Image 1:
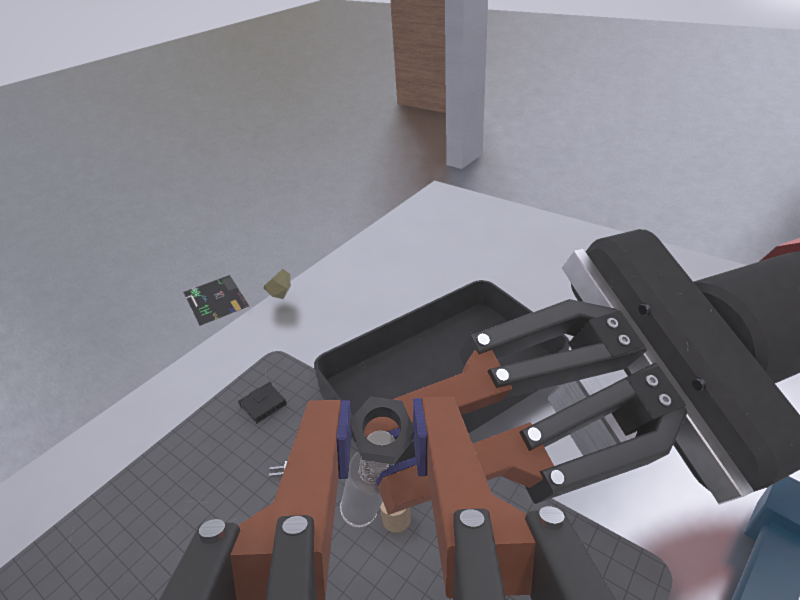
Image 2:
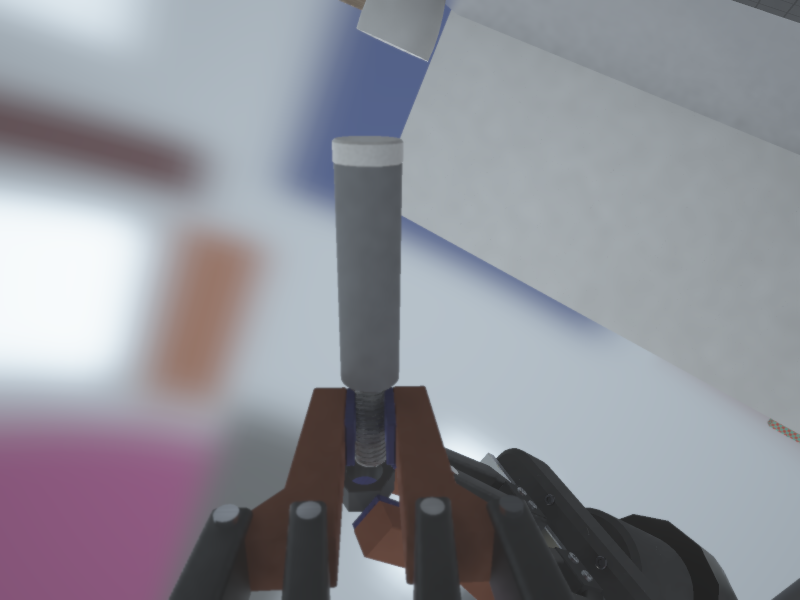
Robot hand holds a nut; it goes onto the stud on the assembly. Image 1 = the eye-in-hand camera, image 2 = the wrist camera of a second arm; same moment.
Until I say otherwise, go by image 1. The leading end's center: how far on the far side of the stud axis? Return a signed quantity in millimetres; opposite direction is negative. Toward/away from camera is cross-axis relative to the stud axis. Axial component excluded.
1.8
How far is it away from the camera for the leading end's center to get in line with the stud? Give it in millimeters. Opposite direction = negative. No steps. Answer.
-1.8
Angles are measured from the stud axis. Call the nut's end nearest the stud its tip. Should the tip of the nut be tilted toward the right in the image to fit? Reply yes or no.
no
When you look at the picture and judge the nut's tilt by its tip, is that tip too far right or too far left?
The tip is too far right.
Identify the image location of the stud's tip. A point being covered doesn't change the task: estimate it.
[380, 446]
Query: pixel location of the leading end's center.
[382, 434]
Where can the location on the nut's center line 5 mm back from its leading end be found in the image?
[382, 429]
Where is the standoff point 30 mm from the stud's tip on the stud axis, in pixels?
[393, 410]
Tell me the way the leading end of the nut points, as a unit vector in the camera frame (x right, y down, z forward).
[-0.02, 0.52, 0.86]
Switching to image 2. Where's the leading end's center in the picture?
[364, 470]
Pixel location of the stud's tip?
[370, 456]
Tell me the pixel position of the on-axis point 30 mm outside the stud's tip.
[371, 532]
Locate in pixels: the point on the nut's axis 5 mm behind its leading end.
[364, 482]
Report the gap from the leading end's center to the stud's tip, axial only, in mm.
4.4
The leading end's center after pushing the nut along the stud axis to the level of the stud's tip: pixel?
[364, 458]
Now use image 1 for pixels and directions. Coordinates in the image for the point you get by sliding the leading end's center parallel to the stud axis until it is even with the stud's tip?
[380, 439]
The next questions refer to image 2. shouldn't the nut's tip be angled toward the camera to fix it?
no
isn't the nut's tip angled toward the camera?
yes
